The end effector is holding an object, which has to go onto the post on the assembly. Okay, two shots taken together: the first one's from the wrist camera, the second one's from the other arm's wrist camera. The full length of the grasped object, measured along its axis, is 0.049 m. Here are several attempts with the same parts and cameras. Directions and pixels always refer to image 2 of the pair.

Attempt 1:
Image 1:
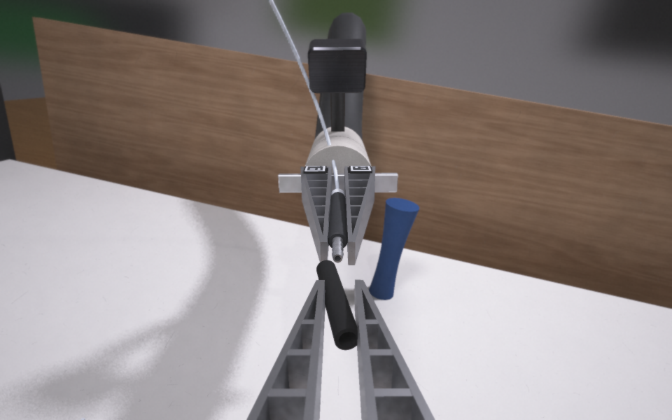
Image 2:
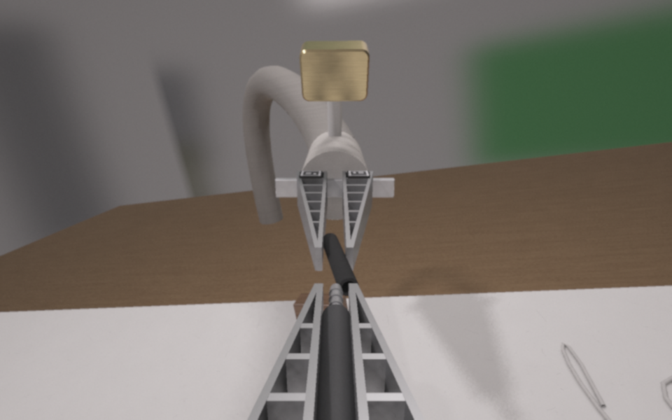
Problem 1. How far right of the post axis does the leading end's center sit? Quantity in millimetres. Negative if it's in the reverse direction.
5.5
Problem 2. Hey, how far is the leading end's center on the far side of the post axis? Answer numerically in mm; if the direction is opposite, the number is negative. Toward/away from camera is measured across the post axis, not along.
2.8
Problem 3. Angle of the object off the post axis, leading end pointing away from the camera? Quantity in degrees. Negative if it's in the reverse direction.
1
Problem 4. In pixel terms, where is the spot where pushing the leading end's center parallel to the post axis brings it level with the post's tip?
x=349, y=293

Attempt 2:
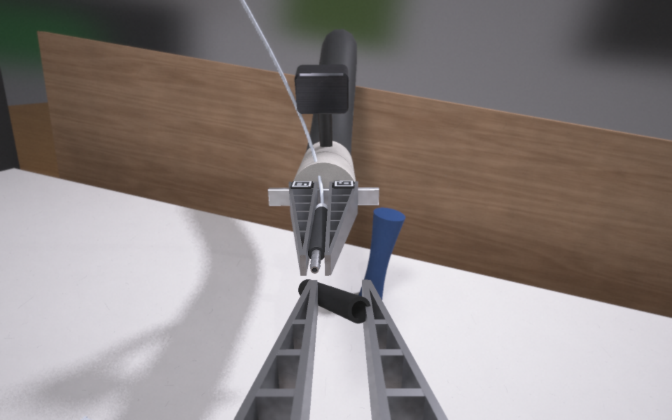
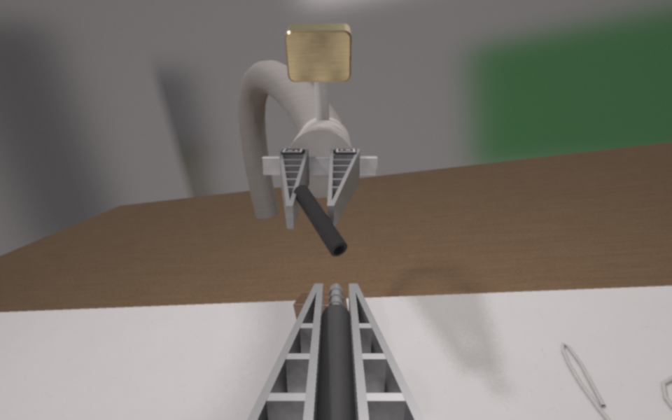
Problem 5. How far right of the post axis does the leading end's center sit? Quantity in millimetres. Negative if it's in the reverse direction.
1.7
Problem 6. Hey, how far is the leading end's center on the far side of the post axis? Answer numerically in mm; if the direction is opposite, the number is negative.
-5.0
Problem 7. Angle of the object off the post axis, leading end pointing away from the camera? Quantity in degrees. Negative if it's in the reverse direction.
24
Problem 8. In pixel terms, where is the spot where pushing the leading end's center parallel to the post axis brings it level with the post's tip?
x=339, y=278
